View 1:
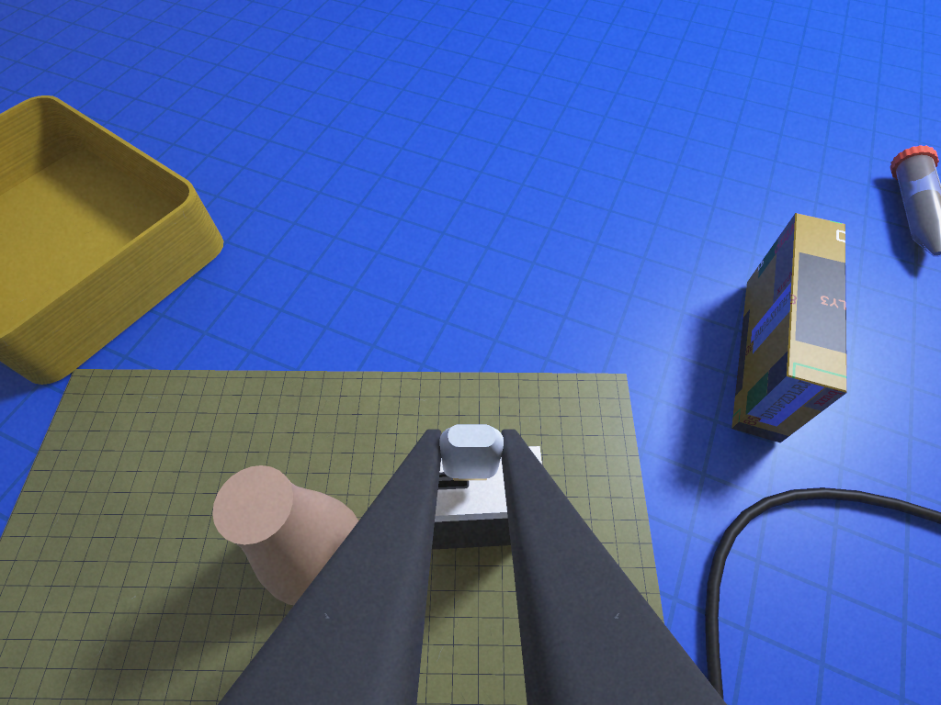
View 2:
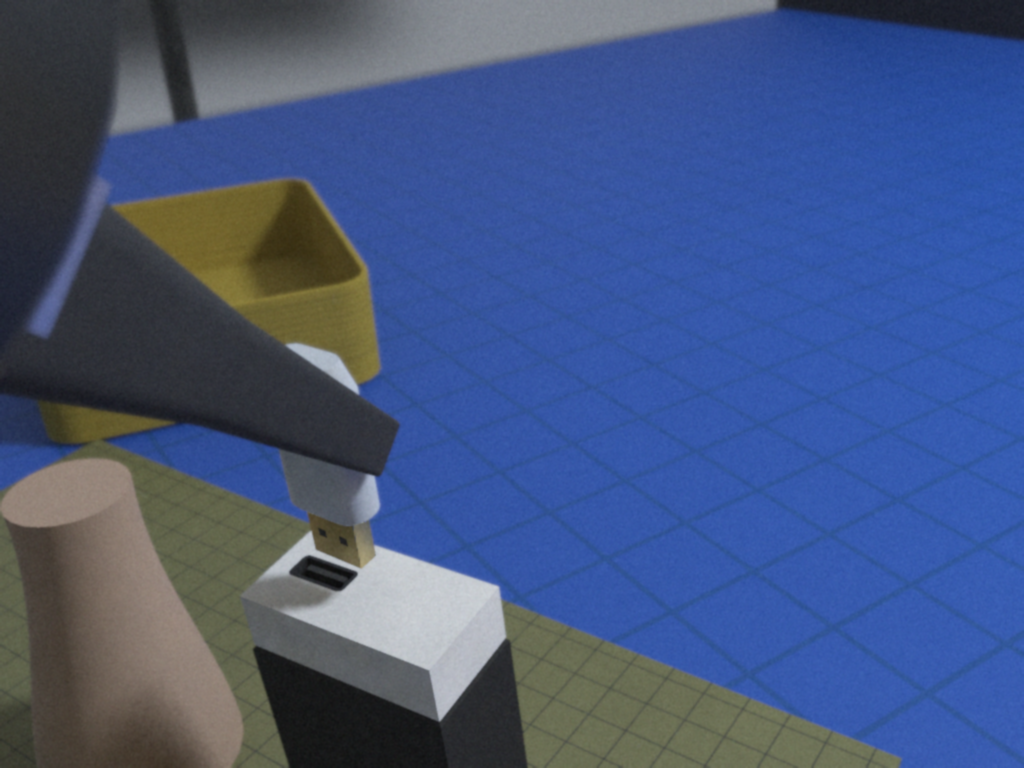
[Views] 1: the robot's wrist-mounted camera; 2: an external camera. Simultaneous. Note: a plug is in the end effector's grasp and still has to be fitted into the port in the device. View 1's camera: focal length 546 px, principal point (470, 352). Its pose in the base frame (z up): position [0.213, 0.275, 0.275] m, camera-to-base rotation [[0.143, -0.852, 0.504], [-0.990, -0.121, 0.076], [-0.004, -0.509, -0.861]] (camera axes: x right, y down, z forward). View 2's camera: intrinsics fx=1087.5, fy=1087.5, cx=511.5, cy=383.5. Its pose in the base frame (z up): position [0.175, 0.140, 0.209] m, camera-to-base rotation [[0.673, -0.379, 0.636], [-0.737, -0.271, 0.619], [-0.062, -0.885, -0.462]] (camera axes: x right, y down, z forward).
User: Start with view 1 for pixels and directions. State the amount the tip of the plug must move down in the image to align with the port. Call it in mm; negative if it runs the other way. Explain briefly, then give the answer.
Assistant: Tip at (470, 474), port at (449, 480)
Gap along the axis ≈ 7.7 mm
Pushed straight in, it lands at (470, 479)
Its miss has a component of 1.2 px up in the image
Scale that way ≈ 2.71 px/mm
Offset = 1.2 / 2.71 = 0.4 mm
Answer: +0.4

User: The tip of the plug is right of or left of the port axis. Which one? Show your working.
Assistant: Tip at (470, 474), port at (449, 480)
Gap along the axis ≈ 7.7 mm
Pushed straight in, it lands at (470, 479)
Its miss has a component of 20.3 px right
Scale that way ≈ 2.71 px/mm
Offset = 20.3 / 2.71 = 7.5 mm
Answer: Right

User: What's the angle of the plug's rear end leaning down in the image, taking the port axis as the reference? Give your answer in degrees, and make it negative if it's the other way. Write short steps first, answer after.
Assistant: Tip at (470, 474)
30 mm back along its center line: (471, 449)
If it were straight, that would be at (470, 450)
The difference has a component of 1.0 px up in the image
At about 3.18 px/mm, that's 1.0 / 3.18 = 0.3 mm
Its rear end leans asin(0.3 / 30) = 1° that way, so its tip points down in the image
Answer: -1

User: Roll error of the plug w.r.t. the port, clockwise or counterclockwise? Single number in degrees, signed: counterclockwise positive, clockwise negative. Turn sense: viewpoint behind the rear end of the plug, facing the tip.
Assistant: -3
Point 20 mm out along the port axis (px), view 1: (447, 466)
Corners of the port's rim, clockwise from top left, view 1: (432, 474), (466, 473), (466, 486), (433, 487)
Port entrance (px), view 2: (323, 573)
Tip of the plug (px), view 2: (345, 553)
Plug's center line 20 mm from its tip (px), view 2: (327, 469)
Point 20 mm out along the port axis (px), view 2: (303, 493)
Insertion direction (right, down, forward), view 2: [0.10, 0.85, 0.52]
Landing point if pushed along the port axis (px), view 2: (352, 583)

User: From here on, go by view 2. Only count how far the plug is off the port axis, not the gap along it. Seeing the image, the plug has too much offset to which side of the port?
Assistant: The right

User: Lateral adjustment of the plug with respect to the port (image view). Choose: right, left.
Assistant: Left
